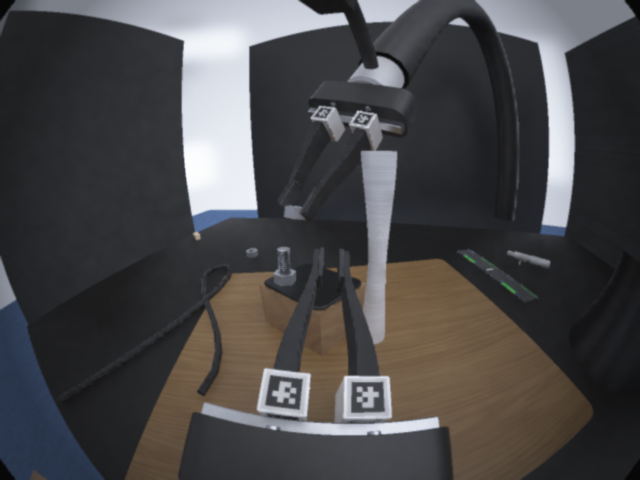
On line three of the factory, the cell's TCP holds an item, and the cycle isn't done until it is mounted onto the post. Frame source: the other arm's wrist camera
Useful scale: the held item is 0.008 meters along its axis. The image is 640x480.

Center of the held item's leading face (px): (295, 218)
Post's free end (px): (283, 248)
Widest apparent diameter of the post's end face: 12 px
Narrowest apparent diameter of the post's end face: 4 px
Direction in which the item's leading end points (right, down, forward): [-0.13, 0.97, 0.20]
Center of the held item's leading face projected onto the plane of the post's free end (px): (296, 247)
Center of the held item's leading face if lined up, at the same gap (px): (282, 218)

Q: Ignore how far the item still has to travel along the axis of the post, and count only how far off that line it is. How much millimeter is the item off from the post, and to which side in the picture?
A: 10.1 mm to the right

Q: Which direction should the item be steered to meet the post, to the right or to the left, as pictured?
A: It should be steered to the left.

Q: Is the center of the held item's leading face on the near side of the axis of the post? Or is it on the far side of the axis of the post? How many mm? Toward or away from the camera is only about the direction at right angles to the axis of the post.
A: Can't tell exactly from this view: probably between 8.0 mm to the near side and 3.0 mm to the far side. I'd look again from closer, or from another side.

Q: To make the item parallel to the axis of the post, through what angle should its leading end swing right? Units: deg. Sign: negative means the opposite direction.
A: 7.9

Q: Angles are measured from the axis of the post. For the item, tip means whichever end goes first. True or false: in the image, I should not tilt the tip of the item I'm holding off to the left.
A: True
